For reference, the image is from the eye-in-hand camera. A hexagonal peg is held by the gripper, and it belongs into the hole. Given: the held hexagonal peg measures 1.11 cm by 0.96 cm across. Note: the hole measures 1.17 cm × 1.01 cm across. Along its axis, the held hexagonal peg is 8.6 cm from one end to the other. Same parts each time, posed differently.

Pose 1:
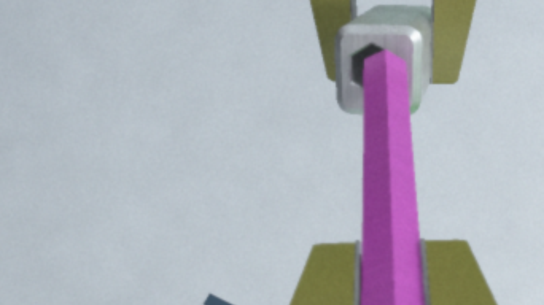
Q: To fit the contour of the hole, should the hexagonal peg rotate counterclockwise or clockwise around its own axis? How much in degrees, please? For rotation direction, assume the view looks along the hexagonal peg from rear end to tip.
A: counterclockwise, 4°

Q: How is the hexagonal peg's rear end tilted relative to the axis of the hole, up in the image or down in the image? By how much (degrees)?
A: down, 17°

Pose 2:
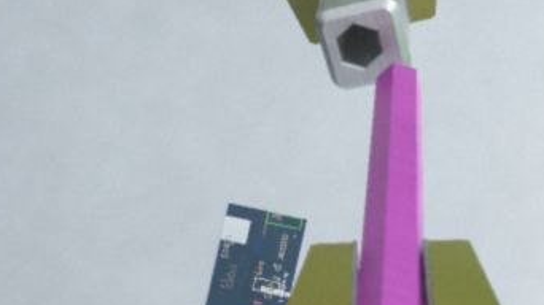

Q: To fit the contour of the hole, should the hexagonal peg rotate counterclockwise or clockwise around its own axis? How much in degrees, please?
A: 0°

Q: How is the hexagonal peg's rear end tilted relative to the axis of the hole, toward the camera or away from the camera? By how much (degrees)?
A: toward, 2°

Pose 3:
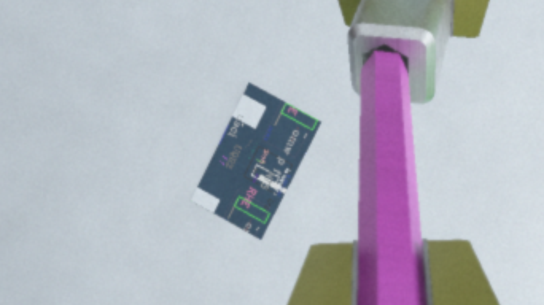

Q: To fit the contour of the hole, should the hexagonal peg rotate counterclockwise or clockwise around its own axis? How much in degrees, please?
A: clockwise, 22°

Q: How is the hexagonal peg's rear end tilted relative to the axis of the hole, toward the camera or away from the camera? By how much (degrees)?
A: toward, 12°

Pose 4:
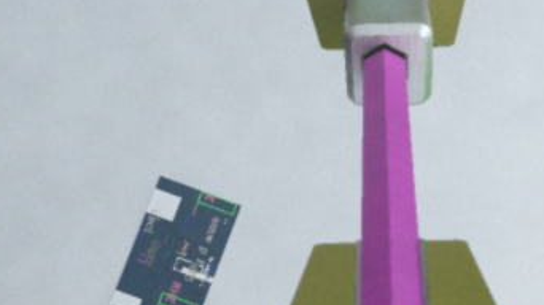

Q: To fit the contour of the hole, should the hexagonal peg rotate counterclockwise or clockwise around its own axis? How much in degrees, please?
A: 0°

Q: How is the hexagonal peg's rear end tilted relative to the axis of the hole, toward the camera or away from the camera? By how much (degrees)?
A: 0°

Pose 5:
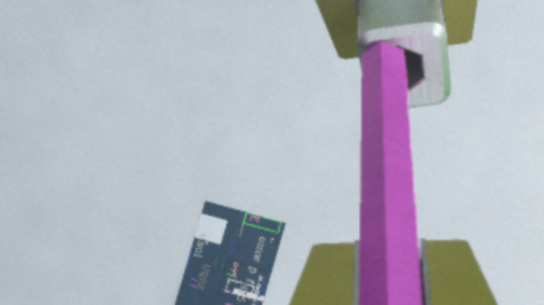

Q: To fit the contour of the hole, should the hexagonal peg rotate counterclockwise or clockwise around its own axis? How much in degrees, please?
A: 0°

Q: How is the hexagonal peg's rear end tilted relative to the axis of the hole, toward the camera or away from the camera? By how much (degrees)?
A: away, 3°

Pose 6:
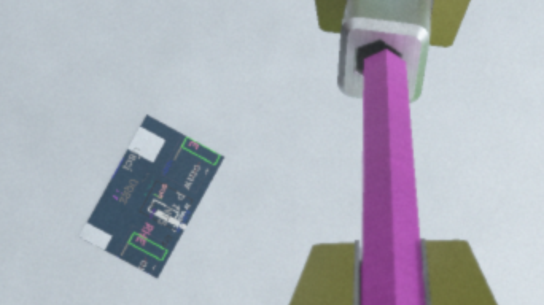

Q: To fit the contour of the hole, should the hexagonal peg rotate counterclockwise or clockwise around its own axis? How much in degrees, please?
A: clockwise, 2°

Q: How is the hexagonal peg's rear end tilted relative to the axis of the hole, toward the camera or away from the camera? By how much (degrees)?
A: toward, 3°

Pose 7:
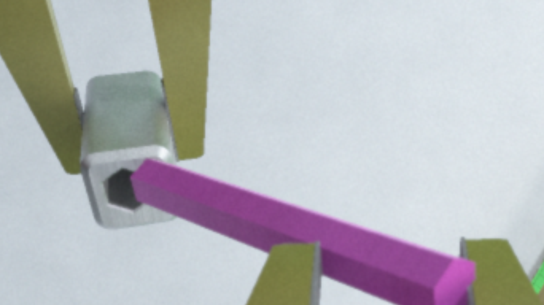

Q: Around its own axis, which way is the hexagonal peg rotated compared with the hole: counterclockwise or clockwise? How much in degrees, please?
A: 0°

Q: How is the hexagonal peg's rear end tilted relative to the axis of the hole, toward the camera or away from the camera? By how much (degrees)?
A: toward, 16°
